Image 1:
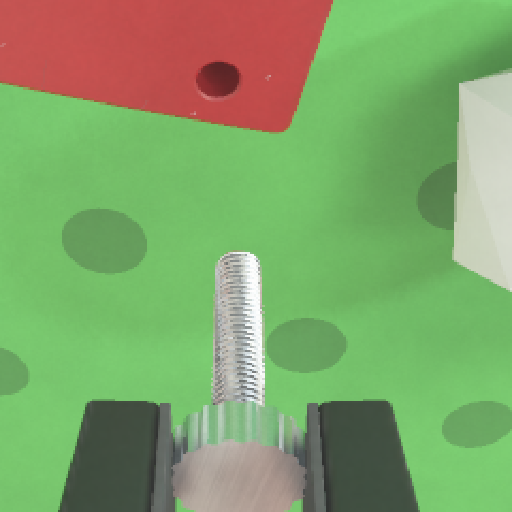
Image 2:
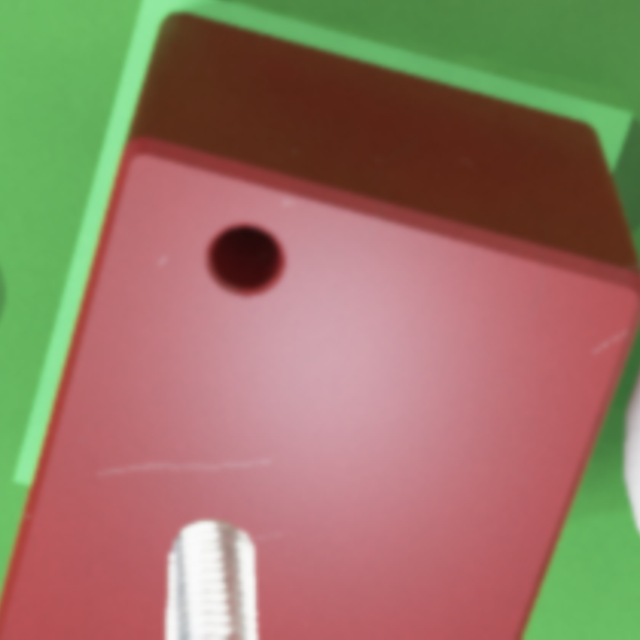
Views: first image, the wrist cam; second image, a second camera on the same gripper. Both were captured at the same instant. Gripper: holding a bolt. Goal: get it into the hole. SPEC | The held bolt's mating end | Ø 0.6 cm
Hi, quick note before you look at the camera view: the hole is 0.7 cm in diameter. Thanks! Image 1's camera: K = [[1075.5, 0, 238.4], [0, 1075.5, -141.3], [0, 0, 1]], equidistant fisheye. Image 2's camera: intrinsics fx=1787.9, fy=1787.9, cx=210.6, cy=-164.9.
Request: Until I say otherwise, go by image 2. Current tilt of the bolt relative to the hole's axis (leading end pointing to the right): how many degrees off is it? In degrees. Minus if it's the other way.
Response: -5
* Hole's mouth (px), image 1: (218, 81)
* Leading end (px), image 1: (238, 266)
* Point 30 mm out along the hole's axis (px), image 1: (231, 196)
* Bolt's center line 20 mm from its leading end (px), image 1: (238, 374)
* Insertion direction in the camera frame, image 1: [-0.08, -0.36, 0.93]
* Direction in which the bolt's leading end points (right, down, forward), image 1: [0.00, -0.31, 0.95]
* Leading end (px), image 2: (211, 551)
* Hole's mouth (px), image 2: (245, 260)
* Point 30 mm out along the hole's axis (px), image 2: (224, 437)
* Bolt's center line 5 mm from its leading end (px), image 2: (211, 600)
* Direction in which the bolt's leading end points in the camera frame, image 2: [0.00, -0.31, 0.95]
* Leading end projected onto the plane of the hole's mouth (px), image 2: (246, 260)
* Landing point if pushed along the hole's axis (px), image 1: (217, 81)
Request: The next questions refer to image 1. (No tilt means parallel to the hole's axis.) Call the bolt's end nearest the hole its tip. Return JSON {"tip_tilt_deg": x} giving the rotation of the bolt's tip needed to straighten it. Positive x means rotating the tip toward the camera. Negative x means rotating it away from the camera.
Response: {"tip_tilt_deg": 4}
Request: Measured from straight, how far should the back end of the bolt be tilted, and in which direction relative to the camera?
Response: 4°, away from the camera
